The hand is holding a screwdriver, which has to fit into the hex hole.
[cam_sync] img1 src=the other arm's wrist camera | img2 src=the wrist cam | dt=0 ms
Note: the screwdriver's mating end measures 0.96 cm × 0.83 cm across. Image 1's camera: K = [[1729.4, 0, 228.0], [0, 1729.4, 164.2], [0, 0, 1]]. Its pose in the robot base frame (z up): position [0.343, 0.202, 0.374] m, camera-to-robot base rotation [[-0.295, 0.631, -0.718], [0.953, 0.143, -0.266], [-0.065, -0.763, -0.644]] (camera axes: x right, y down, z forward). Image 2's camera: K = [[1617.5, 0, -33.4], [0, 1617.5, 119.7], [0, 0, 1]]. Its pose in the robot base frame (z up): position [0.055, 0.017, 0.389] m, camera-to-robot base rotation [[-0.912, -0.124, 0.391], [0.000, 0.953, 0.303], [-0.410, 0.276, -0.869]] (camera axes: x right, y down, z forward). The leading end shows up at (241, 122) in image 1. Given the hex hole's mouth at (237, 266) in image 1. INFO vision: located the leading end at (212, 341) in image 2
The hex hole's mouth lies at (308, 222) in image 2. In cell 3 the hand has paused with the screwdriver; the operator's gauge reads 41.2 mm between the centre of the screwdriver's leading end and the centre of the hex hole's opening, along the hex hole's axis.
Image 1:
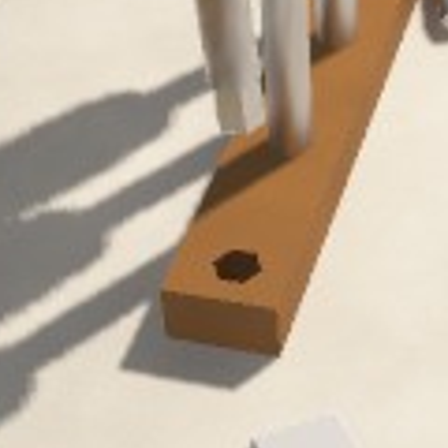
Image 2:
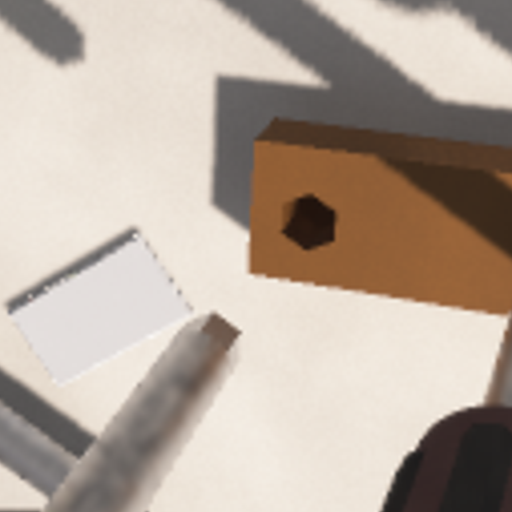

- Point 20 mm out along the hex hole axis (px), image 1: (231, 190)
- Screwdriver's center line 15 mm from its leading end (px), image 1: (230, 53)
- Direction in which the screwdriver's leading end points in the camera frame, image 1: [0.13, 0.80, 0.58]
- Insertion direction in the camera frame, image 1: [0.07, 0.76, 0.64]
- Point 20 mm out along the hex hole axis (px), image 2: (279, 265)
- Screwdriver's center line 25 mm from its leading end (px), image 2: (170, 401)
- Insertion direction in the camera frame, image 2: [0.41, -0.28, 0.87]
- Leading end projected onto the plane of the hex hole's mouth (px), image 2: (280, 244)
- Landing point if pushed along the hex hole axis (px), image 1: (254, 284)

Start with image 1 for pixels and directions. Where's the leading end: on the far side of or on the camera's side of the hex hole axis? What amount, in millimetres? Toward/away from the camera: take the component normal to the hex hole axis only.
5.8 mm to the camera's side

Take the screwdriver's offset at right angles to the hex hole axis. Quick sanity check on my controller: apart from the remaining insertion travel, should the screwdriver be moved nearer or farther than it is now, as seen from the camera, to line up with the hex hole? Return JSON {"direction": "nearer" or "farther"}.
{"direction": "farther"}

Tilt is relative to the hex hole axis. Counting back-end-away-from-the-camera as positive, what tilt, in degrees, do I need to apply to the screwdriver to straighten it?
-4 degrees

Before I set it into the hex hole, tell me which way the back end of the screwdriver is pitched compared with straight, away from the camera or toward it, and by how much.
Away from the camera by 4°

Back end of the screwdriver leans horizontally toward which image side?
Left

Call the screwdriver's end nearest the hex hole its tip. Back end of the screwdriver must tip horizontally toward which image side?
Right

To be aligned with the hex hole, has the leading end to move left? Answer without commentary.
Yes

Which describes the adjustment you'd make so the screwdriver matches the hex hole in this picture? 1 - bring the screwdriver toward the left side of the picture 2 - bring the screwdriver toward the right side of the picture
1

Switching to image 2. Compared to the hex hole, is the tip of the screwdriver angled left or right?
Left.

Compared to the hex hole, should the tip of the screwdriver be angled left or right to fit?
Right.

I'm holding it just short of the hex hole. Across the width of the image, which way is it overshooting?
To the left.
